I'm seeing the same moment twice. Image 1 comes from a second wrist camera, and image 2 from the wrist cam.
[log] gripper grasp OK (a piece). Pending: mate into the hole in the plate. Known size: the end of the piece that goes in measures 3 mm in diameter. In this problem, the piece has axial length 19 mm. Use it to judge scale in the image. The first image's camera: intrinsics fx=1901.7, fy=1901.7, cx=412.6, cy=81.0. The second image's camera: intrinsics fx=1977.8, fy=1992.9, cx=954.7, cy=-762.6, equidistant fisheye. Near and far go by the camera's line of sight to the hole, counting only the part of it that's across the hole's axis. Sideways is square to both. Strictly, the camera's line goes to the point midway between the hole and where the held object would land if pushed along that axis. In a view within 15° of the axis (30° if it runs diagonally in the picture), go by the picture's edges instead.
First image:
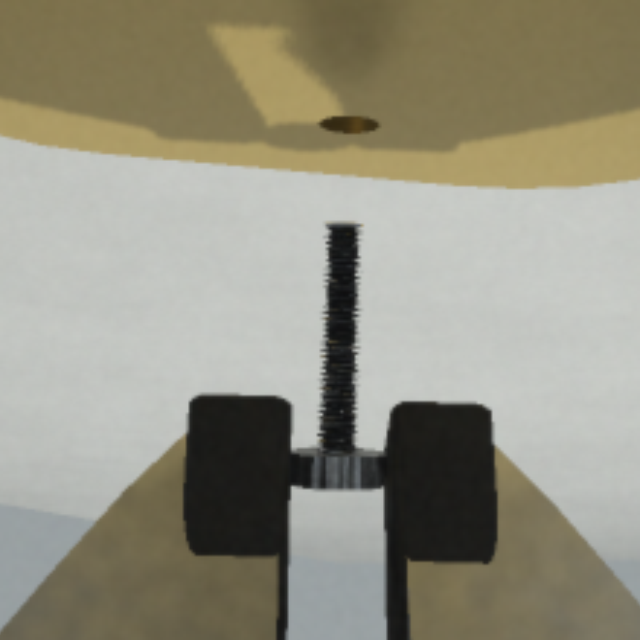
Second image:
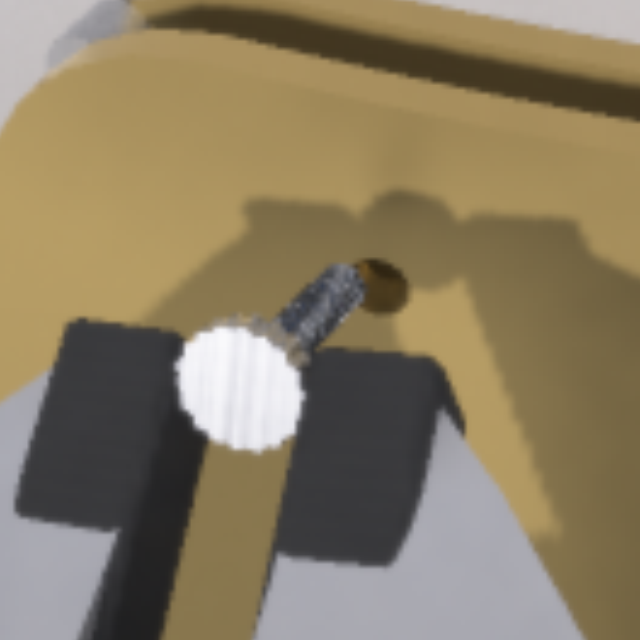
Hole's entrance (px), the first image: (349, 124)
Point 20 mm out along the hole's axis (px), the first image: (341, 404)
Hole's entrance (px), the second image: (377, 287)
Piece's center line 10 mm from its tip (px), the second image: (291, 337)
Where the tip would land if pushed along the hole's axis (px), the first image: (346, 139)

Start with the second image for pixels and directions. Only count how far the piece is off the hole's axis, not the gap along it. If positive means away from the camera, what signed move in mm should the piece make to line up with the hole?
+3 mm

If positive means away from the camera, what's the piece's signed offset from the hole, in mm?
-3 mm
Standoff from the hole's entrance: 6 mm

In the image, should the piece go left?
No

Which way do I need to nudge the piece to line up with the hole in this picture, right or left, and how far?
Right, 2 mm
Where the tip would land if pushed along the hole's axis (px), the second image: (369, 236)

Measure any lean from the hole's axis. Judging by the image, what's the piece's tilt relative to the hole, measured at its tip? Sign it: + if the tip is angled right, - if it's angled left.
6.7°

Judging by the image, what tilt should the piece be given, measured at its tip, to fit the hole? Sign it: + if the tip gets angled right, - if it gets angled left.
-6.7°
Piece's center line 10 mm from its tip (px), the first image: (339, 362)
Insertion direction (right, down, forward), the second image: [-0.01, -0.02, 1.00]
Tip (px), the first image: (344, 223)

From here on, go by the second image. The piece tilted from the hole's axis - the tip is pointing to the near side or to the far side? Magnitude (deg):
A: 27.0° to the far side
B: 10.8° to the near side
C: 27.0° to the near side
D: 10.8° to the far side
D

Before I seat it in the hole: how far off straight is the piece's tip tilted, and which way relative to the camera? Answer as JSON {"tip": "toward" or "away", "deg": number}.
{"tip": "away", "deg": 10.8}
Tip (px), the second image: (343, 285)
